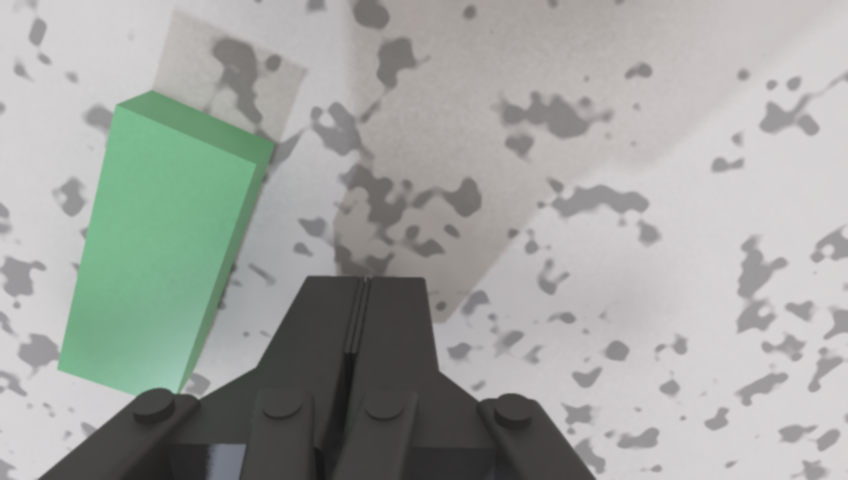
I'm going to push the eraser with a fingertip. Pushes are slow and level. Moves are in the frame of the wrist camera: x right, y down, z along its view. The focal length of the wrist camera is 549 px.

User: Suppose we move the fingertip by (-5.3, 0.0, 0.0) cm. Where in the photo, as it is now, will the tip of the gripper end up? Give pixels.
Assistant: (85, 330)

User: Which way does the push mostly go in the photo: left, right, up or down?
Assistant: left

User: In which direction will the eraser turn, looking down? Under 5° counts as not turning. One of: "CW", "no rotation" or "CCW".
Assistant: CW

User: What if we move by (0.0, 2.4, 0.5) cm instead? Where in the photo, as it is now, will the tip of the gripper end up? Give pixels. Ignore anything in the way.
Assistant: (370, 448)

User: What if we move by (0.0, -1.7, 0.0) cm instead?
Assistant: (367, 240)
